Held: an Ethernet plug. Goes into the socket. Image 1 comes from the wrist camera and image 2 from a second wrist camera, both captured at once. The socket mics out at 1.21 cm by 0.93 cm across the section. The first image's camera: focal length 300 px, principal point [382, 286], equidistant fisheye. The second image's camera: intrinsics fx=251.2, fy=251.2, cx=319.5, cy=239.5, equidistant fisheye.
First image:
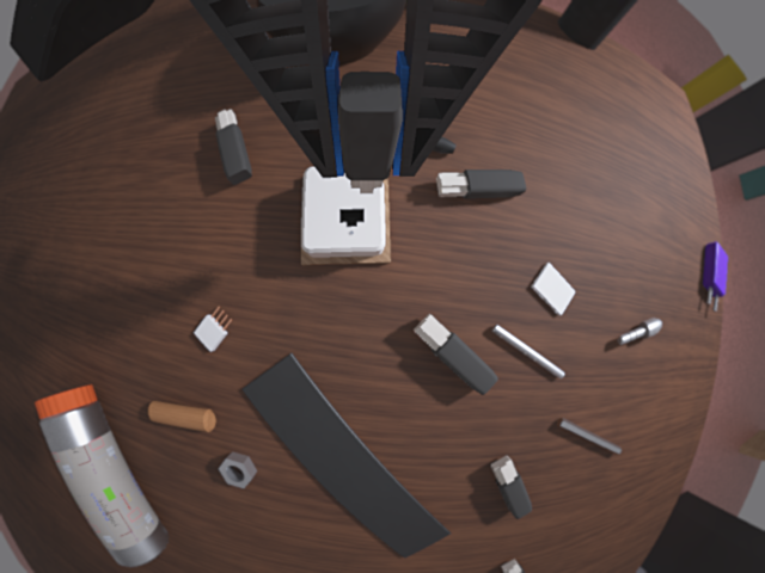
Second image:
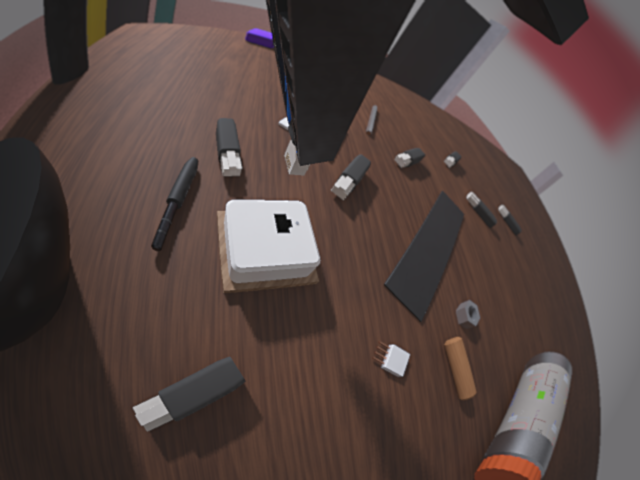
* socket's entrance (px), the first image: [351, 215]
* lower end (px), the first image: [366, 180]
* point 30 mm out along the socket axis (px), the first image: [347, 193]
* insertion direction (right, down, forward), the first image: [-0.05, 0.06, 1.00]
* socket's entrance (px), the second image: [281, 223]
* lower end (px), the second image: [293, 165]
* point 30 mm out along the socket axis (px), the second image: [300, 185]
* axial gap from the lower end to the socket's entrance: 34.7 mm
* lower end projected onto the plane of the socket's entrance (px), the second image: [273, 211]
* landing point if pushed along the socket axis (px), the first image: [366, 208]
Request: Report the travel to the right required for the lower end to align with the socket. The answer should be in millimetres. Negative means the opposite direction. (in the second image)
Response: 6.4
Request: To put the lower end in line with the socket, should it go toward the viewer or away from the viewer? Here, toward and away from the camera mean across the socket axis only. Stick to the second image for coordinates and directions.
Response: toward
